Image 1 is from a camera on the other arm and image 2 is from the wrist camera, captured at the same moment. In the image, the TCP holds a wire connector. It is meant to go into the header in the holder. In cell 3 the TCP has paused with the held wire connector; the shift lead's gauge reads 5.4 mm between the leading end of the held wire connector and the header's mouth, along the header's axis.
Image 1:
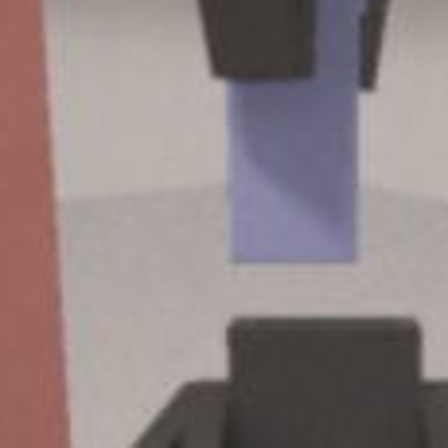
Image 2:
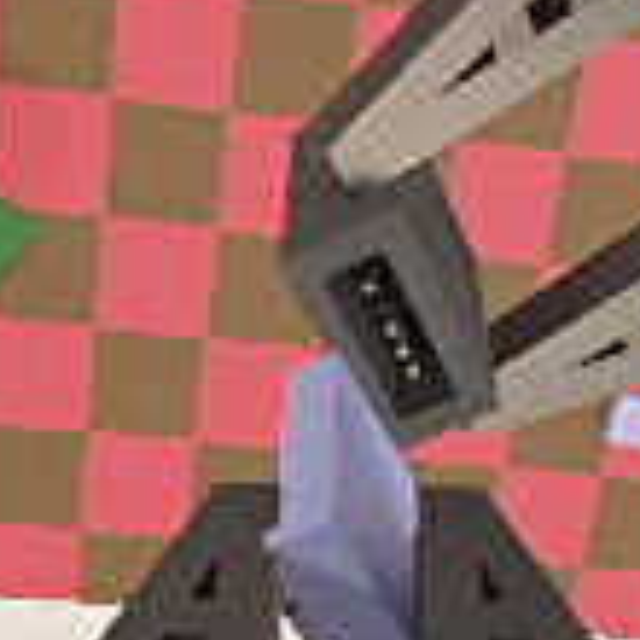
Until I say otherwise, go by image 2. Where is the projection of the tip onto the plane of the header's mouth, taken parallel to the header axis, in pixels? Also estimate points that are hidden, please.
(351, 398)
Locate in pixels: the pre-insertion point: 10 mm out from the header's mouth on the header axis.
(394, 395)
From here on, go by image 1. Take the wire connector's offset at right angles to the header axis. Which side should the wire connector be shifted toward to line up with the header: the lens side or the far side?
the lens side
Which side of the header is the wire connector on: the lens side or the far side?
the far side
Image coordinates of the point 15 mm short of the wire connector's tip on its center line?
(292, 109)
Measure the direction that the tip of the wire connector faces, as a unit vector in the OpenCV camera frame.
[0.00, 0.97, 0.24]
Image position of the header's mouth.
(324, 321)
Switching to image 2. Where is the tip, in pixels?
(351, 429)
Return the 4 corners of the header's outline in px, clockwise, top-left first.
(320, 279), (382, 248), (459, 396), (400, 423)
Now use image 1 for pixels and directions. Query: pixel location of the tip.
(294, 262)
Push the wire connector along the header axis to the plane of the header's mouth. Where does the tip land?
(295, 315)
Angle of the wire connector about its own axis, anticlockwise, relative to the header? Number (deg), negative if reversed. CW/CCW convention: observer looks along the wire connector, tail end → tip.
+1
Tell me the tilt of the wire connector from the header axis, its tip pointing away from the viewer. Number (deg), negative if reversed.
0
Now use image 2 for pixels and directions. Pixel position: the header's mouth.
(391, 339)
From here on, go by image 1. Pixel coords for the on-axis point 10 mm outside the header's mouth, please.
(324, 218)
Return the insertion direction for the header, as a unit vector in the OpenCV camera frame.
[0.00, 0.97, 0.24]
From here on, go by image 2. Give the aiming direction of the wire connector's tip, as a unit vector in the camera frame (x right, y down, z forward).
[0.00, -0.58, 0.82]
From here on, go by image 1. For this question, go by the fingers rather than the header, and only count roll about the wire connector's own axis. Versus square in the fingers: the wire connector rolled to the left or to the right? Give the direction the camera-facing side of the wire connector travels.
right
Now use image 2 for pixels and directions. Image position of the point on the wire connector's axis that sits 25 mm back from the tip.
(350, 610)
